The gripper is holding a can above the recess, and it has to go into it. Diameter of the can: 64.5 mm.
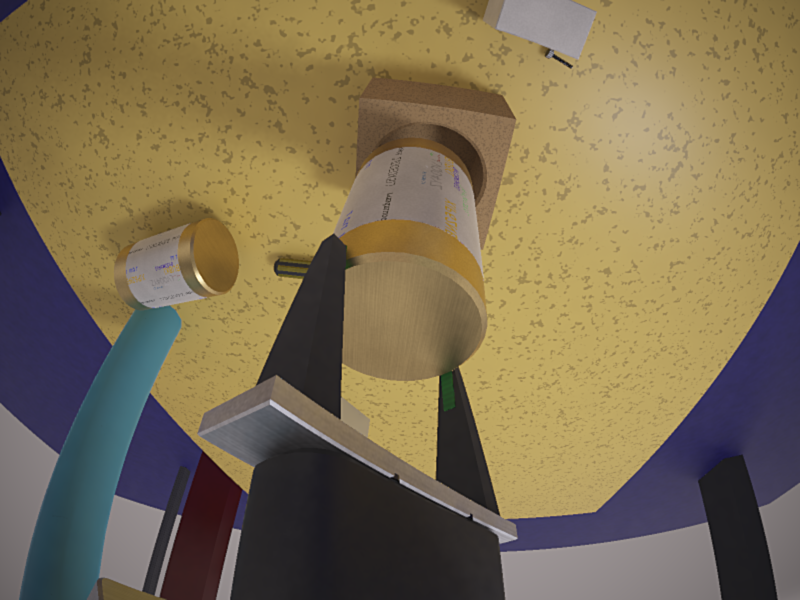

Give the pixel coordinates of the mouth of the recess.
(426, 178)
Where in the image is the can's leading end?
(414, 190)
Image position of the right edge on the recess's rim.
(483, 183)
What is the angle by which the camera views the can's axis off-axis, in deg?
27
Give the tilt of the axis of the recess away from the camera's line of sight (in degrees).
27
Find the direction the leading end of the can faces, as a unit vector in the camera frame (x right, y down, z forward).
[0.09, -0.68, 0.73]
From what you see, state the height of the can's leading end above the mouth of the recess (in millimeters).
15.7
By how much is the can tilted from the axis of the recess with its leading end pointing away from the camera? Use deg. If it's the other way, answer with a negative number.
1
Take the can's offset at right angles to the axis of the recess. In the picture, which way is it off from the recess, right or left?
left
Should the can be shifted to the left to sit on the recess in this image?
No
